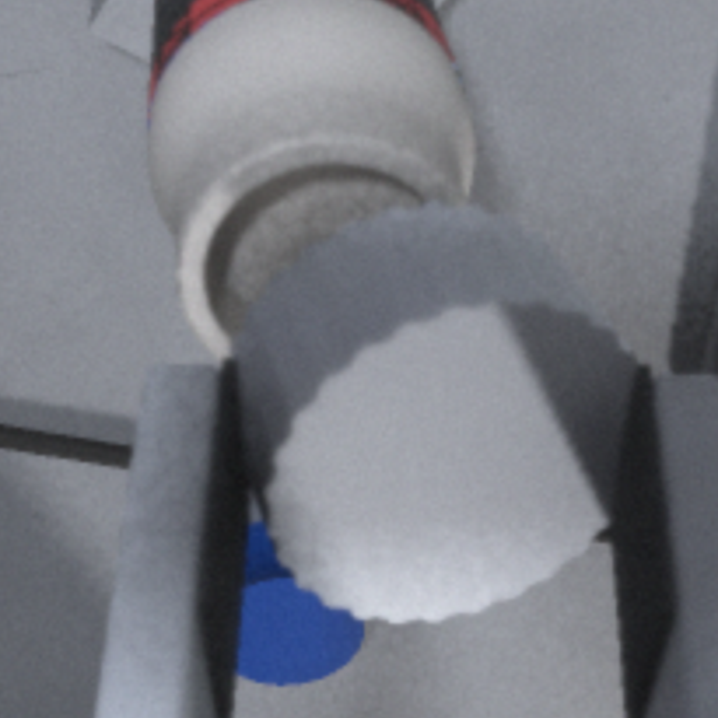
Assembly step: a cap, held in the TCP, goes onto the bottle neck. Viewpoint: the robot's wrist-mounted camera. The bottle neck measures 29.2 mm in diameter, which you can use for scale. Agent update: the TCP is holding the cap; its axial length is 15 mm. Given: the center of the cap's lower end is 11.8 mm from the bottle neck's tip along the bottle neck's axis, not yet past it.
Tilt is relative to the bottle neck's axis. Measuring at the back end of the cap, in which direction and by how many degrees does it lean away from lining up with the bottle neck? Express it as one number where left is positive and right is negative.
-11°
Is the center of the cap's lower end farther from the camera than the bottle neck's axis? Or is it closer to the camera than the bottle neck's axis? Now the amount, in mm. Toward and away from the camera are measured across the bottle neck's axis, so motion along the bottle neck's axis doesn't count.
3.6 mm farther
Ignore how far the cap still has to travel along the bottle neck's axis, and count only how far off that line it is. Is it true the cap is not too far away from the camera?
No
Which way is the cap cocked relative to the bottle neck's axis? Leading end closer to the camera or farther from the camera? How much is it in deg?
3 deg closer
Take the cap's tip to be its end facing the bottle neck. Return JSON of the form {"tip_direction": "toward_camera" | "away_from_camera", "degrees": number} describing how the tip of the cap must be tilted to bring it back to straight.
{"tip_direction": "away_from_camera", "degrees": 3}
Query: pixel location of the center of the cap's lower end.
(407, 367)
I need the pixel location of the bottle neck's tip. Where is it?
(328, 274)
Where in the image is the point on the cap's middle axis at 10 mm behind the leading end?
(444, 434)
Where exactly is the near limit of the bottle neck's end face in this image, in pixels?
(304, 145)
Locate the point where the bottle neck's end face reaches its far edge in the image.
(351, 390)
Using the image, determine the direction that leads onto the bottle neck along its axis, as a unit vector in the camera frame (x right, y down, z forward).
[-0.12, -0.59, 0.80]
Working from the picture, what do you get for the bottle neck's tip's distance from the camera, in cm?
14.6 cm
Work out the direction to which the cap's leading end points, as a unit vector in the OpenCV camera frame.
[-0.31, -0.58, 0.75]
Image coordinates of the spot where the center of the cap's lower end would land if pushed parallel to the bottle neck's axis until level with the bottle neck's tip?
(392, 295)
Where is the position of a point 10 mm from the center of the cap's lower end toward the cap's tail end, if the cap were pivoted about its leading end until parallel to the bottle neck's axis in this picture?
(421, 436)
